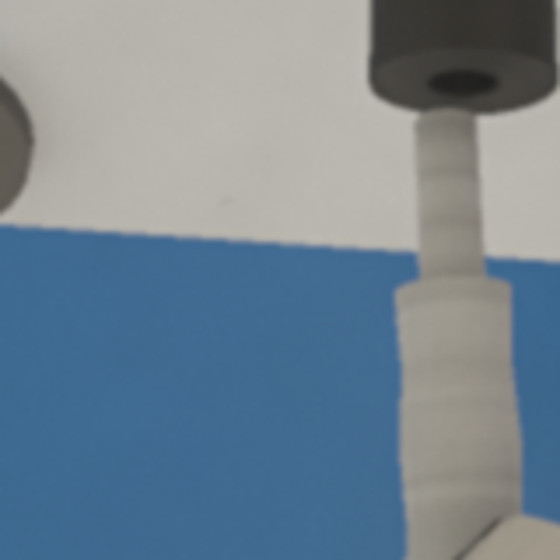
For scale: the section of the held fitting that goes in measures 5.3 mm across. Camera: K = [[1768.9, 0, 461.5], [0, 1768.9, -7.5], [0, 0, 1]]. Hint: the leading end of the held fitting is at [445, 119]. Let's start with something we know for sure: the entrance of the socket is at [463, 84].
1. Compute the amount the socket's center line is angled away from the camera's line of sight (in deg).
69.0°
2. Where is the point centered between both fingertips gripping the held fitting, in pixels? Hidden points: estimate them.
[440, 557]
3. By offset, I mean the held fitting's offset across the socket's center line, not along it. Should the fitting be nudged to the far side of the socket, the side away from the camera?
No
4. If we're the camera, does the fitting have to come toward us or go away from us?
toward us
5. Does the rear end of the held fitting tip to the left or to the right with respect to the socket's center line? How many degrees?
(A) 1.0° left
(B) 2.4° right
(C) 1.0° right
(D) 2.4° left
B
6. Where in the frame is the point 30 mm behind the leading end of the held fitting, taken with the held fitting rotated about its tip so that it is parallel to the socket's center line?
[446, 490]
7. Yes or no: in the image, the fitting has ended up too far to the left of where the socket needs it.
Yes
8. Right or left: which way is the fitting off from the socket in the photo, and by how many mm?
Left, 1.5 mm
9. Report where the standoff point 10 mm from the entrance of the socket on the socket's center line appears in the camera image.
[464, 202]
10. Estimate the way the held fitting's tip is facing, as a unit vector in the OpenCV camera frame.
[-0.05, -0.92, 0.40]
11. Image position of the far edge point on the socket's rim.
[463, 96]
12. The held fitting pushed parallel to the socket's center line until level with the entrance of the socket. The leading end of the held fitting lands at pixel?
[445, 102]
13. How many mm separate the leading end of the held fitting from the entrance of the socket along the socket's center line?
1.5 mm
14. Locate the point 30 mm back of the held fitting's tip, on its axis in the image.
[462, 489]
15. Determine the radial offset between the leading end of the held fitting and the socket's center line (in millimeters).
4.5 mm
